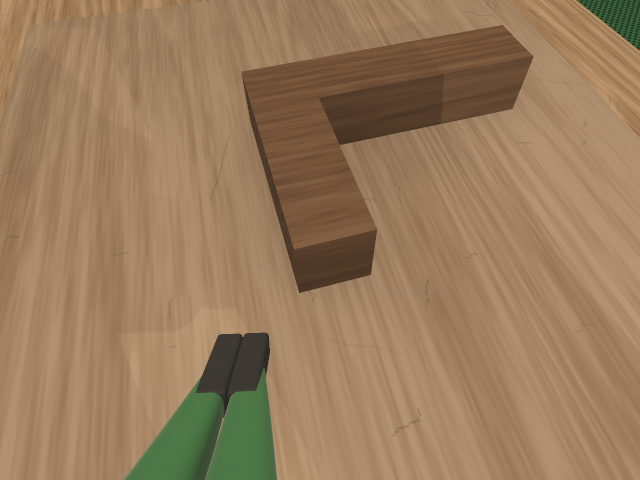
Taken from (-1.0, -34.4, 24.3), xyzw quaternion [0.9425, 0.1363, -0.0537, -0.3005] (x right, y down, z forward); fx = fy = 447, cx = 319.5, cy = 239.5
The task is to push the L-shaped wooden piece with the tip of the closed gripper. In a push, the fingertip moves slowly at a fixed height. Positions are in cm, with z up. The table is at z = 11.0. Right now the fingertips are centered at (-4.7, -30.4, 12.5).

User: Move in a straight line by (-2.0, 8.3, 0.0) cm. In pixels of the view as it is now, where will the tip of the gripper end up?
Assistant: (278, 138)

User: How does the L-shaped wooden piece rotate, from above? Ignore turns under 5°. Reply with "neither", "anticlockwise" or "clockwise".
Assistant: neither

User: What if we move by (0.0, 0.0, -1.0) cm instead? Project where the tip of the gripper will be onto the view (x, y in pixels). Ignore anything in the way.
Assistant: (249, 357)

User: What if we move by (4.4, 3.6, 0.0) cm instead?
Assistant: (421, 274)

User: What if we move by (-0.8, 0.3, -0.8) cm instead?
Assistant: (227, 338)
